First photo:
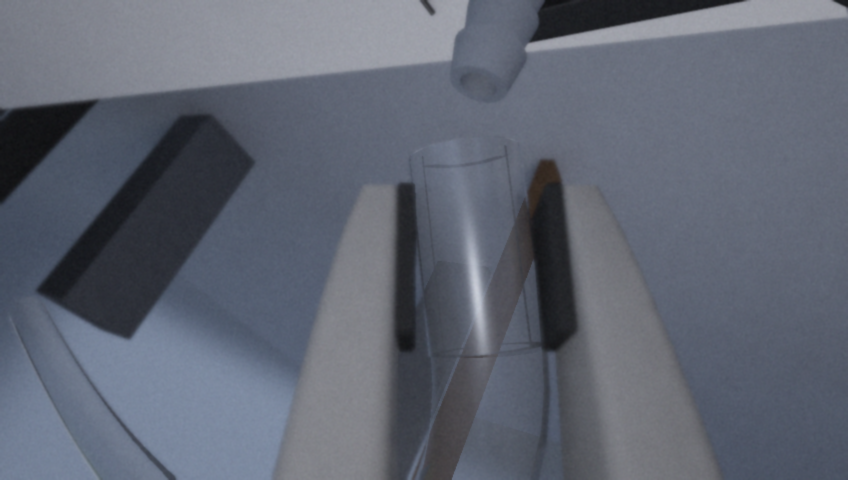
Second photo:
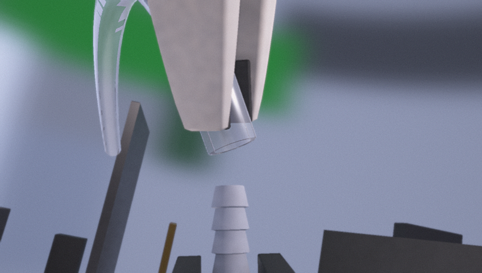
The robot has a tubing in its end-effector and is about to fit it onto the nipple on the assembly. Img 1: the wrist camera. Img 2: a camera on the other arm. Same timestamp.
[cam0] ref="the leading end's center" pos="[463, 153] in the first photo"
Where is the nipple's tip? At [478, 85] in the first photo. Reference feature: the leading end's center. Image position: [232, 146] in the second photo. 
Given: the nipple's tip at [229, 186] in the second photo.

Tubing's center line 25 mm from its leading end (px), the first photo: [485, 332]
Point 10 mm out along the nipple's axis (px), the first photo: [458, 142]
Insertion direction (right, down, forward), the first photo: [0.32, -0.91, 0.27]
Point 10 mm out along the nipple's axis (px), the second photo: [228, 154]
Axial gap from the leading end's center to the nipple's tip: 12.3 mm
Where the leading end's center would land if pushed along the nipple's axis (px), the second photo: [233, 185]
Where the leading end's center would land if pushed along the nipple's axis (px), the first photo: [489, 80]
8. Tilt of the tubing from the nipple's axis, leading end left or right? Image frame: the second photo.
Right
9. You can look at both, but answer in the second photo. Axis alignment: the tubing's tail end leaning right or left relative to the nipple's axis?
Left
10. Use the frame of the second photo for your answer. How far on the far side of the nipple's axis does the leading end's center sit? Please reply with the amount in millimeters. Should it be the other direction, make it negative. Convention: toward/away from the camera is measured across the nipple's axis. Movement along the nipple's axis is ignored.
-2.1
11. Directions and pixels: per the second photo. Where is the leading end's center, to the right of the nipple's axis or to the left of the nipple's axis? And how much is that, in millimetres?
Right, 1.2 mm
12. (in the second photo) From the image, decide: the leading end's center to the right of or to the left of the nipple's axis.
Right
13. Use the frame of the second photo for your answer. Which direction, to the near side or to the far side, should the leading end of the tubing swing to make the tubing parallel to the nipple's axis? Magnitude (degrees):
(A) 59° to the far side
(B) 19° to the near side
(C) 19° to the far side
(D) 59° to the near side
B
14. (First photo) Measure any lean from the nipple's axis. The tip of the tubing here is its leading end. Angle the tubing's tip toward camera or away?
away
